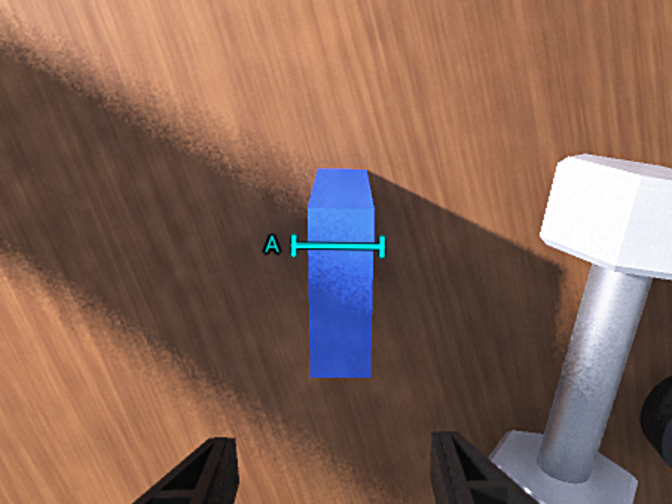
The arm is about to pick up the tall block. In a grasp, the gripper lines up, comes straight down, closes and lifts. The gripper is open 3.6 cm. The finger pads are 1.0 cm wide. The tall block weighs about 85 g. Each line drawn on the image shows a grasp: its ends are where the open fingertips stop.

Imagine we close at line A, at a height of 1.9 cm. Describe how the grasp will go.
It's held firmly, and lifts cleanly.
